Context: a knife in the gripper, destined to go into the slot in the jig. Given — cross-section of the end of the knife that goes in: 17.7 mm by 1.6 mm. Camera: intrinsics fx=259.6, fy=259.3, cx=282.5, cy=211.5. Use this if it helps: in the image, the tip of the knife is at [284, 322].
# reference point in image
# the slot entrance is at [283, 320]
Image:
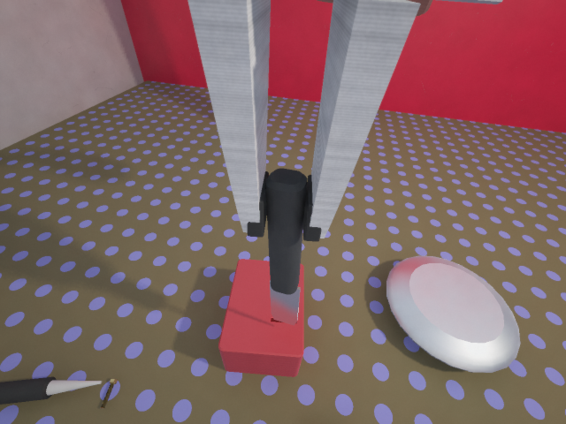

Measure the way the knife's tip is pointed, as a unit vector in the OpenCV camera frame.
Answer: [0.00, 0.75, 0.66]

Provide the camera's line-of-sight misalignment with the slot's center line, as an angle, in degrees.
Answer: 25

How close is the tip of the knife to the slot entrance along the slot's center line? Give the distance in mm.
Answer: 12.6 mm

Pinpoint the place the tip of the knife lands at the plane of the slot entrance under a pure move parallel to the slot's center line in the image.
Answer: [283, 330]

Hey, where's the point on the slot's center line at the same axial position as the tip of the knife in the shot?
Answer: [284, 312]

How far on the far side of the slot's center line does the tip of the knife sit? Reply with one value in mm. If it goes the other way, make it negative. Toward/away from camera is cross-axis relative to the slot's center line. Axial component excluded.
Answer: -7.0

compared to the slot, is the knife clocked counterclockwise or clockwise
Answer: clockwise

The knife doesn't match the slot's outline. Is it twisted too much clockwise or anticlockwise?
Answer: clockwise

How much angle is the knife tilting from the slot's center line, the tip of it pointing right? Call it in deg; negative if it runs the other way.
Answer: 3

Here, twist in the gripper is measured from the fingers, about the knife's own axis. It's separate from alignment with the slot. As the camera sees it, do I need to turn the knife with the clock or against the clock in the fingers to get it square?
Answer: against

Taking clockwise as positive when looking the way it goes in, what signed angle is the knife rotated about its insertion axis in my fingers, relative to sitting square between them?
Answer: 14°
